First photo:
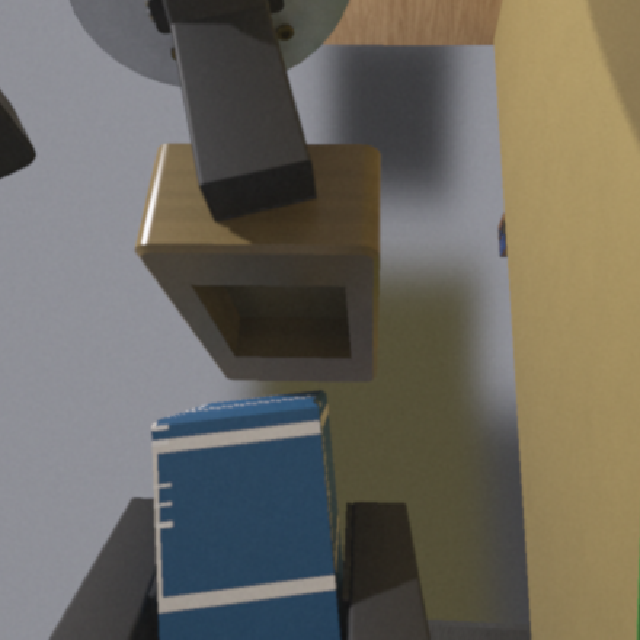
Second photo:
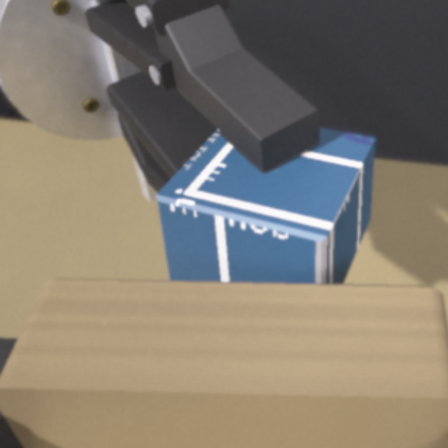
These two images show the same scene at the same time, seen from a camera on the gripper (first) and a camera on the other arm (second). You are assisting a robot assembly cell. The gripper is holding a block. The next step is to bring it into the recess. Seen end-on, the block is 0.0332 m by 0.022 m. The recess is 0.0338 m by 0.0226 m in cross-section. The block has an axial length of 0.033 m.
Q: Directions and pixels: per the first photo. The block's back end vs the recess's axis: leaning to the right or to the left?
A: right

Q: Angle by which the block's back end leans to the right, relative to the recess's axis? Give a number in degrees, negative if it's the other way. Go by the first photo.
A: 10

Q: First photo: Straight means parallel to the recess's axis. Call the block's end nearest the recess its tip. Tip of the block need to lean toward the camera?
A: No

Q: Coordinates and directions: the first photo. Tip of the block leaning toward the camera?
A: Yes

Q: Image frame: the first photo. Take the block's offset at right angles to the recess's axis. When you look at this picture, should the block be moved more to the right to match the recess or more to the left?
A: right

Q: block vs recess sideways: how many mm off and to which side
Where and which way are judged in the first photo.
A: 3.5 mm, left

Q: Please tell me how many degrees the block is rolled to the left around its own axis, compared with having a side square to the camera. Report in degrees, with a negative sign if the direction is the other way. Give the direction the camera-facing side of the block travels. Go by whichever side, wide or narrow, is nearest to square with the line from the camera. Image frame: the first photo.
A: 9

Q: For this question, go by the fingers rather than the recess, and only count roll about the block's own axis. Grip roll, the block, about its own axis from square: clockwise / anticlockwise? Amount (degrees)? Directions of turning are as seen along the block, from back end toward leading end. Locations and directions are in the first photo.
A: clockwise, 1 degree
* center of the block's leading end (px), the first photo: (253, 402)
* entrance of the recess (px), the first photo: (282, 326)
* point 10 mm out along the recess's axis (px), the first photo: (277, 385)
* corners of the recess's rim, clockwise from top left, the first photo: (190, 284), (345, 286), (351, 358), (235, 357)
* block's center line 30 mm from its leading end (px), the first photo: (269, 610)
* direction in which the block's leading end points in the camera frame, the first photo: [-0.11, -0.97, 0.21]
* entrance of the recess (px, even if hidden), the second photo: (231, 339)
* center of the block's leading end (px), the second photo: (239, 263)
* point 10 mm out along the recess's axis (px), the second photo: (240, 288)
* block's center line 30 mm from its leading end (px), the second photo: (299, 171)
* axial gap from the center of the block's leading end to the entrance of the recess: 12.8 mm
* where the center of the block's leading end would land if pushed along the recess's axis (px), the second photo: (228, 327)
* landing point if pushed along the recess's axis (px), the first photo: (261, 326)

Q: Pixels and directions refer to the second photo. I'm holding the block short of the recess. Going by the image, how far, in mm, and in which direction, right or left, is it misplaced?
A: 0.9 mm, left

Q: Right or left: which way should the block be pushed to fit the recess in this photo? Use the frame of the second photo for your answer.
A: It should be pushed to the right.
